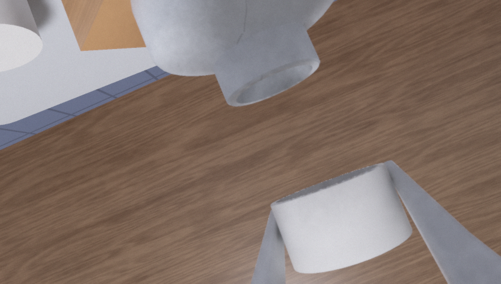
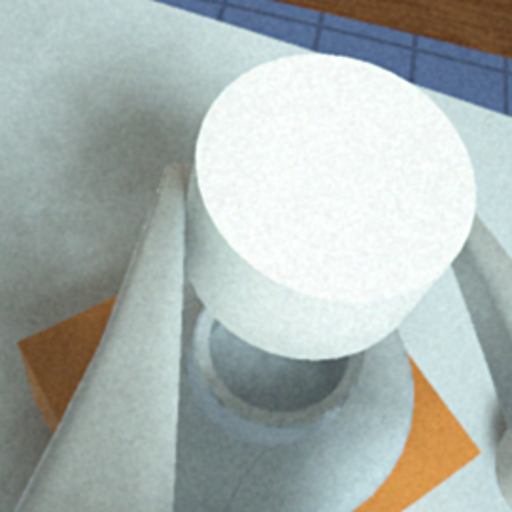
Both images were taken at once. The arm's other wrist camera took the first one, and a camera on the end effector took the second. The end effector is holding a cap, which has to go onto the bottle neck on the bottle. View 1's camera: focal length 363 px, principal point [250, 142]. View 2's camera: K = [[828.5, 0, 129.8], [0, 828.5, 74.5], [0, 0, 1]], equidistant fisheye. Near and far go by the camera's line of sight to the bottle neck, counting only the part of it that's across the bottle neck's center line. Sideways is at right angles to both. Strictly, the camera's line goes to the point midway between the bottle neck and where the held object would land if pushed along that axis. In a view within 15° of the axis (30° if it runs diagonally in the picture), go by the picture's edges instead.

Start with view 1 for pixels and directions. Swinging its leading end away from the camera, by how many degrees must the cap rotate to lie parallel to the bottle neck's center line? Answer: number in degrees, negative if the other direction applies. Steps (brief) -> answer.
Leading end at [325, 183]
20 mm back along its center line: [345, 234]
If it were straight, that would be at [347, 233]
The difference has a component of 0.3 px towards the camera
At about 0.62 px/mm, that's 0.3 / 0.62 = 0.5 mm
Its rear end leans asin(0.5 / 20) = 1° that way, so its leading end points away from the camera
So: -1
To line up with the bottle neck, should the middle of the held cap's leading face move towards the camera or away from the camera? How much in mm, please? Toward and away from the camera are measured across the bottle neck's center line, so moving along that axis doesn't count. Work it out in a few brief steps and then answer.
View 1: leading end at [325, 183], bottle neck at [274, 85]
View 2: leading end at [305, 241], bottle neck at [280, 344]
Let g be the gap along the axis, d the offset away from view 1's camera, and s the offset to the right in view 1
s ≈ 2.8 mm
In view 1 it looks 41.5 mm out along the axis: 0.98 g + 0.22 d = 41.5
In view 2 it looks 18.5 mm out along the axis: 0.41 g + 0.88 d - 0.24 s = 18.5
Solving: g = 41.8 mm, d = 2.3 mm
So: 2.3 mm towards
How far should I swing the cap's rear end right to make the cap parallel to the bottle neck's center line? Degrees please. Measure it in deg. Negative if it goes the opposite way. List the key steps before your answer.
Leading end at [325, 183]
20 mm back along its center line: [345, 234]
If it were straight, that would be at [347, 233]
The difference has a component of 2.1 px left
At about 2.73 px/mm, that's 2.1 / 2.73 = 0.8 mm
Its rear end leans asin(0.8 / 20) = 2° that way, so its leading end points right
So: 2
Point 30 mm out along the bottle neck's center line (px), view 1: [305, 157]
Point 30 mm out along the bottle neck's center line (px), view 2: [306, 285]
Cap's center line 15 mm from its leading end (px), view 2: [325, 199]
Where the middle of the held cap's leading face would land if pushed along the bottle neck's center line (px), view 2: [269, 332]
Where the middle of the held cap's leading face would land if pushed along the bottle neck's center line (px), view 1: [281, 83]
